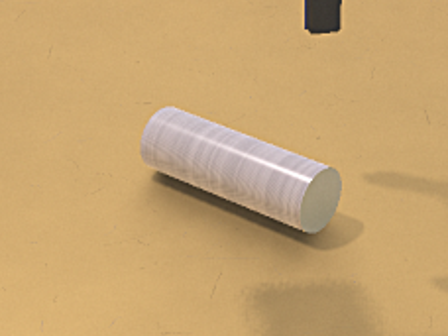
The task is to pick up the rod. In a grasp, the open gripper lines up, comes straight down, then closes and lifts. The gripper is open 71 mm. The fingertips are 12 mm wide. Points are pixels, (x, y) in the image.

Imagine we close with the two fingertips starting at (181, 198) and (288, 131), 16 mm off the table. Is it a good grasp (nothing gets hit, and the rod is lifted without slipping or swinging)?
Yes.
